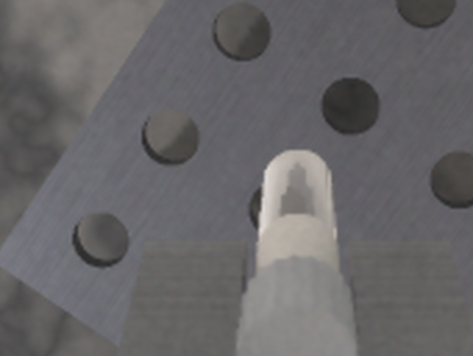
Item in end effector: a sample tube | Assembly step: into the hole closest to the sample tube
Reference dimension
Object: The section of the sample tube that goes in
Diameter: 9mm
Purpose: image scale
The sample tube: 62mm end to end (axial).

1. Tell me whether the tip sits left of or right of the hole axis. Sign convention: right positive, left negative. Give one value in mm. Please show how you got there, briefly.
Tip at (297, 180), hole at (350, 106)
Gap along the axis ≈ 44.6 mm
Pushed straight in, it lands at (319, 106)
Its miss has a component of 31.3 px left
Scale that way ≈ 6.06 px/mm
Offset = 31.3 / 6.06 = 5.2 mm
So: -5.2
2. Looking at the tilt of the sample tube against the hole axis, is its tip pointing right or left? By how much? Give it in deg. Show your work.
Tip at (297, 180)
50 mm back along its center line: (297, 318)
If it were straight, that would be at (256, 322)
The difference has a component of 41.4 px right
At about 10.32 px/mm, that's 41.4 / 10.32 = 4.0 mm
Its tail end leans asin(4.0 / 50) = 5° that way, so its tip points left
So: left, 5 degrees
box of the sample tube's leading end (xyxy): [267, 151, 327, 210]
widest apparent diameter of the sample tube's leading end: 61 px
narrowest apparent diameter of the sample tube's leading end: 59 px
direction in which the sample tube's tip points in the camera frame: [0.00, -0.11, 0.99]
